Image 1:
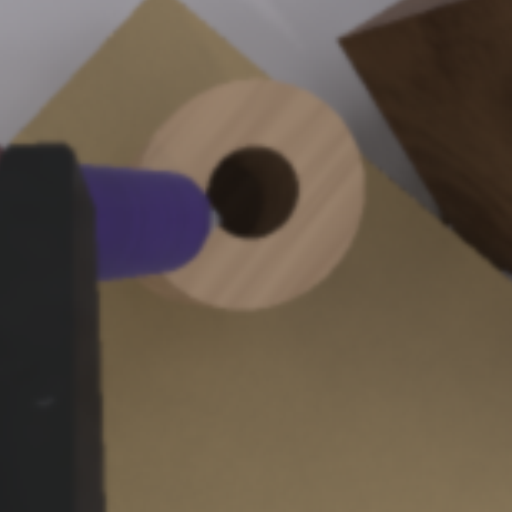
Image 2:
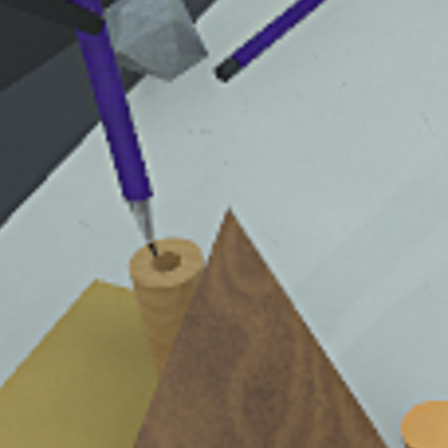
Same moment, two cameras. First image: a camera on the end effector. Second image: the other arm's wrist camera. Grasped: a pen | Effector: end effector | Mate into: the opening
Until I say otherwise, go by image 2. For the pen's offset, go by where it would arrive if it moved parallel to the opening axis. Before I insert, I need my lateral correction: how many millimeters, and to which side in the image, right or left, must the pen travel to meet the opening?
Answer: 2.4 mm, right

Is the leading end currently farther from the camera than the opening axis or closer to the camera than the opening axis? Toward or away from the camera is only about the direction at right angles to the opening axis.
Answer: farther

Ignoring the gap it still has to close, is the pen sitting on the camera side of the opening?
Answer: No

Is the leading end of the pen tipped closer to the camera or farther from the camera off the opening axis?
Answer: closer

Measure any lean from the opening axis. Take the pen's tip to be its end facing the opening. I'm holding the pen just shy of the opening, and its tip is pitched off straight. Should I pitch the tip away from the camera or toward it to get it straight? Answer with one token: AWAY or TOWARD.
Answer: AWAY

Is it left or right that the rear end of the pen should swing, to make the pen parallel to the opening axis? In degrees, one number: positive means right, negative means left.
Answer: 1
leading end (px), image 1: [217, 220]
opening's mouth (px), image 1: [253, 192]
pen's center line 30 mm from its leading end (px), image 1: [107, 223]
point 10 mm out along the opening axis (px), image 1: [269, 185]
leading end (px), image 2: [155, 256]
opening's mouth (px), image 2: [165, 262]
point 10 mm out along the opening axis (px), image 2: [158, 233]
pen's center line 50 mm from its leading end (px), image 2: [104, 74]
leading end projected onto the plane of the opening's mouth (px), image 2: [155, 256]
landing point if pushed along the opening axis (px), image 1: [217, 220]

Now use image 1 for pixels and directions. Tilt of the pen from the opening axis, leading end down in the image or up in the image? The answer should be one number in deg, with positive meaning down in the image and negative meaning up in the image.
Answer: -3
